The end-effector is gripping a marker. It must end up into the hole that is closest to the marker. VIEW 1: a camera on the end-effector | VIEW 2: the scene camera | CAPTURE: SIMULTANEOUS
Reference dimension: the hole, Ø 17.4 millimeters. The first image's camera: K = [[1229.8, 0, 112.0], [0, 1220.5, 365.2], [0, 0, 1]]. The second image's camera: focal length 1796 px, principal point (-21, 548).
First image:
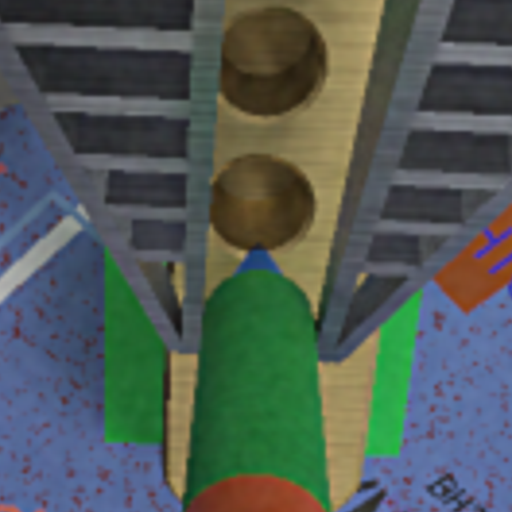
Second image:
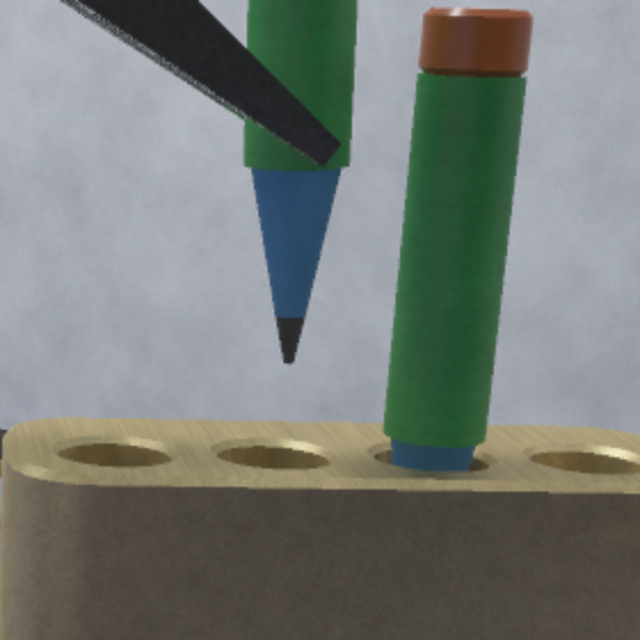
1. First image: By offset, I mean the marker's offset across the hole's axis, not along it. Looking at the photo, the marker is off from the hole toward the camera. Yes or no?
No
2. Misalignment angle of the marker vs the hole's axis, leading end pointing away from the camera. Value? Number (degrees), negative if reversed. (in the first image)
3
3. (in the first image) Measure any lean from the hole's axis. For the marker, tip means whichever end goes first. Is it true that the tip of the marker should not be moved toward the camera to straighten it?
No
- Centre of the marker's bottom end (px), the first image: (258, 246)
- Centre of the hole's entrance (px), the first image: (257, 208)
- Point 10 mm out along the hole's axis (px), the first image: (258, 230)
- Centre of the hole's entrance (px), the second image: (273, 453)
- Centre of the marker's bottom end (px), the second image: (288, 363)
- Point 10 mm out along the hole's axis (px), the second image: (278, 389)
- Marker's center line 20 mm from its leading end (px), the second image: (293, 229)
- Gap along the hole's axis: 14.1 mm
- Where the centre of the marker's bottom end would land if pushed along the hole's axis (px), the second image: (281, 453)
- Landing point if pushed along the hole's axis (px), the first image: (257, 214)
